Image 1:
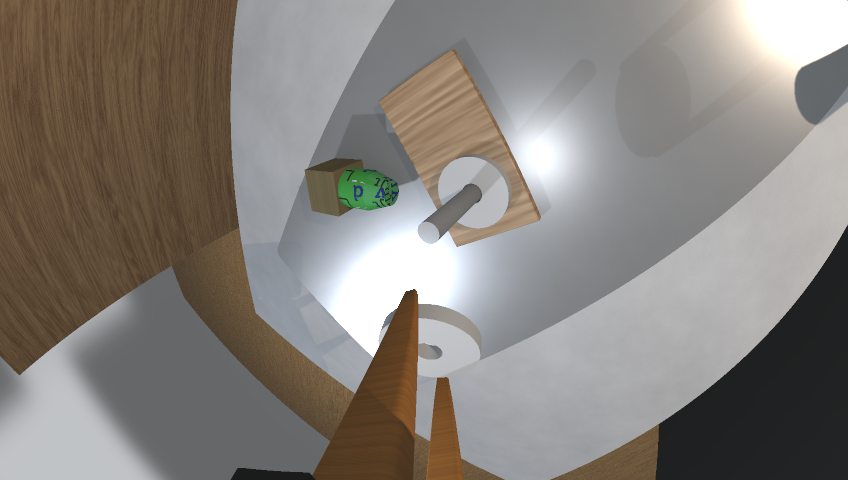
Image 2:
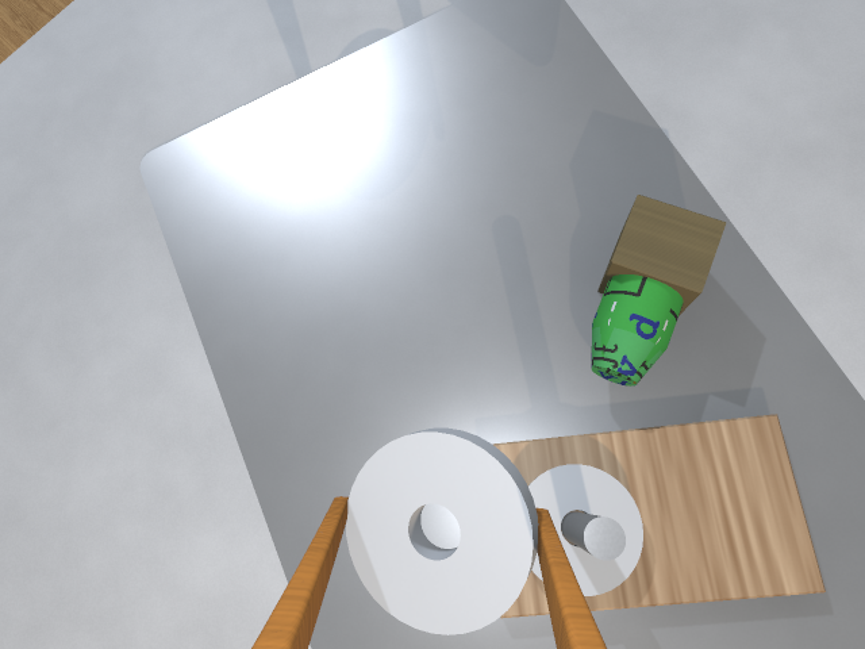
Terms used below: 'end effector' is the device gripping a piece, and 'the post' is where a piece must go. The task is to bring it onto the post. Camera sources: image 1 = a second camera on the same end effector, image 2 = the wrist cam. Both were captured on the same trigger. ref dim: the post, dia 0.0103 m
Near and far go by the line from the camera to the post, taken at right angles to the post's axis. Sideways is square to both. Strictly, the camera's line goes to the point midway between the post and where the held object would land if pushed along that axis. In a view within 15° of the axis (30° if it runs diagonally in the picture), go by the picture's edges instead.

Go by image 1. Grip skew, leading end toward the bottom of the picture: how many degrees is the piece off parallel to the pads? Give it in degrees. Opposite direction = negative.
-18
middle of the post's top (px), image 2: [604, 538]
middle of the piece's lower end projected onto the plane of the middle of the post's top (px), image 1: [452, 307]
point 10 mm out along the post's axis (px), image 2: [611, 541]
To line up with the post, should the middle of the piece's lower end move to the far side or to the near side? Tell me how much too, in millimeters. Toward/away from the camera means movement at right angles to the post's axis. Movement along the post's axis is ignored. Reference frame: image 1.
24.3 mm to the near side
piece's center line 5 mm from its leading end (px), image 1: [429, 346]
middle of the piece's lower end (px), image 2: [445, 522]
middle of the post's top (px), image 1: [428, 233]
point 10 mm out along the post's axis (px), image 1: [416, 243]
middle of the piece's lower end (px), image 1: [431, 337]
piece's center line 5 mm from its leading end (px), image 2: [437, 528]
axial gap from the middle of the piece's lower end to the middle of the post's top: 21.5 mm
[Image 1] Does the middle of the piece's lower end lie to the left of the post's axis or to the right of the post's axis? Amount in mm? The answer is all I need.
29.4 mm right
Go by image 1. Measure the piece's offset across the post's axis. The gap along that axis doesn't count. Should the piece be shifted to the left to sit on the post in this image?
Yes
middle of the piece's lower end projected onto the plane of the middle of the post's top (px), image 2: [453, 518]
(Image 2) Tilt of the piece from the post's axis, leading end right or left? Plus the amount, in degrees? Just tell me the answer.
13° right
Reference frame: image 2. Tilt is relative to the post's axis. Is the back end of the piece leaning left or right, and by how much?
Left, 13°
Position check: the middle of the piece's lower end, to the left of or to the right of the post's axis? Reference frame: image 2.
left
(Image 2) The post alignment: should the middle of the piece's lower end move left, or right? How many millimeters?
37.9 mm right
